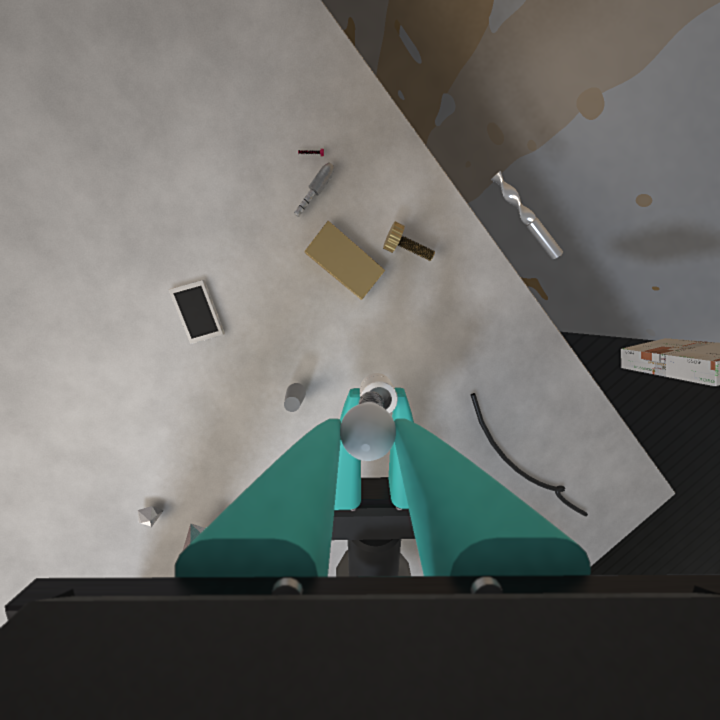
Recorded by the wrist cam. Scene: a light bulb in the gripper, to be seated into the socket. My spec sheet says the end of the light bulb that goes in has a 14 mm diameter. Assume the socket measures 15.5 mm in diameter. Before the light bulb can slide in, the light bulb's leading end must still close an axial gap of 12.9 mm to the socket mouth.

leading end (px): (371, 402)
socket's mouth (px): (379, 399)
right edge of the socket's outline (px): (391, 397)
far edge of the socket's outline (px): (381, 411)
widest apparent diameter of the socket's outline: 26 px
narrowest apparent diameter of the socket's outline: 25 px
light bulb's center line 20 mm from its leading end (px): (369, 420)
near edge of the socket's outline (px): (376, 387)
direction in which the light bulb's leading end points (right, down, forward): [0.09, -0.31, 0.95]
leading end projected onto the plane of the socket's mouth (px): (370, 395)
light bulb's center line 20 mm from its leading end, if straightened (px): (373, 414)
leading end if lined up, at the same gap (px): (380, 406)
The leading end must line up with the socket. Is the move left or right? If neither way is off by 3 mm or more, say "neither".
right
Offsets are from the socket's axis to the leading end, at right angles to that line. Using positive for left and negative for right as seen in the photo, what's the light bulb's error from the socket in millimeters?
+4.5 mm
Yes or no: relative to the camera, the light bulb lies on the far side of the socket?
No
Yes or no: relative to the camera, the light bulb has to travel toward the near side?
No
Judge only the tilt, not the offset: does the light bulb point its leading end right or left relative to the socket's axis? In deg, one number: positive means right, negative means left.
8
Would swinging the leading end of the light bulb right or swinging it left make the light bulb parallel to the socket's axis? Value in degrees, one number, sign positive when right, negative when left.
-8
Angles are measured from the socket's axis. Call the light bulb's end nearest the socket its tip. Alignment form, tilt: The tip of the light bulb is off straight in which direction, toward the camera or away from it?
The tip is off straight by 7° toward the camera.
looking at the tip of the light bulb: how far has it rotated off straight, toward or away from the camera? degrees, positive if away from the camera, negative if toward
-7°
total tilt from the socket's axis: 10°
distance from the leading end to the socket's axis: 5.8 mm
